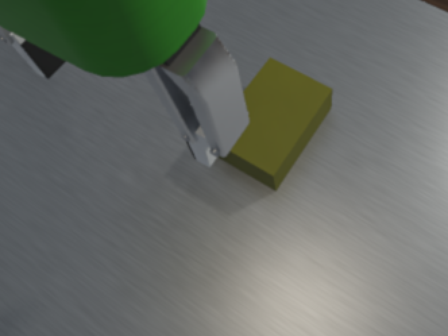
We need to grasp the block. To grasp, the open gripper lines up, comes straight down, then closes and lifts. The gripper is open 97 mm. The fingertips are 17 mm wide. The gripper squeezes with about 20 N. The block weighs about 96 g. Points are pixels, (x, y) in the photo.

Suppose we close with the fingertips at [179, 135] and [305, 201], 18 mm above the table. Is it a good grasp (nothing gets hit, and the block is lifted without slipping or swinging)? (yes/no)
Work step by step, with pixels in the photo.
Way in: clear.
The fingers overlap it by 9 mm from their tips.
Width at the pads: 51 mm
Once gripped, the pads press on it head-on.
Weight: about 96 g
Center of mass: [272, 122], 36 mm horizontally from the middle of where it's gripped
The pads can hold that.
Answer: yes
